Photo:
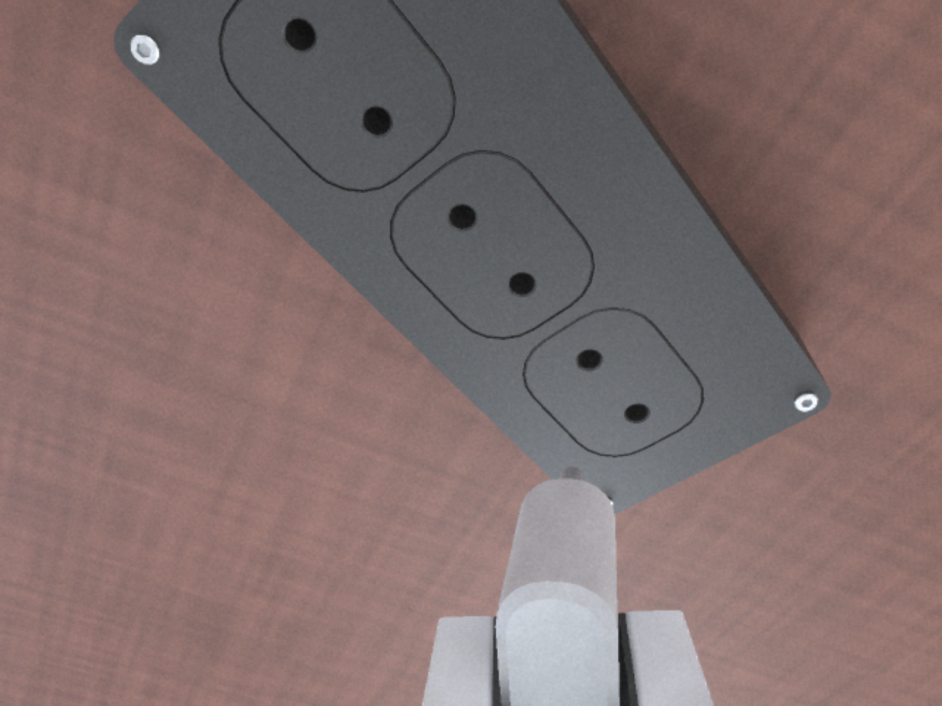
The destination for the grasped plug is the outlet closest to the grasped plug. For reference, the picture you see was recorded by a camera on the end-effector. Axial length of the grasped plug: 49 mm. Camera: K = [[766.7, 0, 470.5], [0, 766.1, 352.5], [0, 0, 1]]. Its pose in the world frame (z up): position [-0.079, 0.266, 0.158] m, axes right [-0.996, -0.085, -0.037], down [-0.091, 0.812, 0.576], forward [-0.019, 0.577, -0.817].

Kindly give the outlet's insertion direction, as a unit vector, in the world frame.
[0.00, 0.00, -1.00]
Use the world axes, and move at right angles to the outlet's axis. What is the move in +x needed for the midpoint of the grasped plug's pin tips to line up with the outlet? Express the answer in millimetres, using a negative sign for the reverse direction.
-11.0
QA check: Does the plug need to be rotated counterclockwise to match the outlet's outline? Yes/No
Yes
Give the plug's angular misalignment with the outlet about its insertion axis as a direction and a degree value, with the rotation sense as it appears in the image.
clockwise 34 deg
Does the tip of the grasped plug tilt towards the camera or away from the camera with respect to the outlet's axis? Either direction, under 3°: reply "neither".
away
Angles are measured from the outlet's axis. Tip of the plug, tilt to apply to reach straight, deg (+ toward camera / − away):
20°
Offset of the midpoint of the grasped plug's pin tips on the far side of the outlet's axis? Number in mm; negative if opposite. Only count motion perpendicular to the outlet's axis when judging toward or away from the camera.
0.7
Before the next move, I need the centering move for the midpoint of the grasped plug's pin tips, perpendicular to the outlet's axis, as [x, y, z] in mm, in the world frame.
[-11.0, -3.9, 0.0]
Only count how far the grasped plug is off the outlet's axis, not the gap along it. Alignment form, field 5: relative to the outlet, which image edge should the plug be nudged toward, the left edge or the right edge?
Right edge
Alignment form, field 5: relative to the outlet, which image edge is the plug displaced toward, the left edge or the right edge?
Left edge
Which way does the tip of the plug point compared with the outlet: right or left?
Right
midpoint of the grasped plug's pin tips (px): [574, 523]
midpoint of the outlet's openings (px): [613, 387]
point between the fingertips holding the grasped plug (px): [561, 659]
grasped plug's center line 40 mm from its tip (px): [562, 666]
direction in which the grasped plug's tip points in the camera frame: [0.17, -0.27, 0.95]
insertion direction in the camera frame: [0.04, -0.58, 0.82]
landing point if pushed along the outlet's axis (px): [561, 396]
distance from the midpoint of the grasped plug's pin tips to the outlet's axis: 11.7 mm
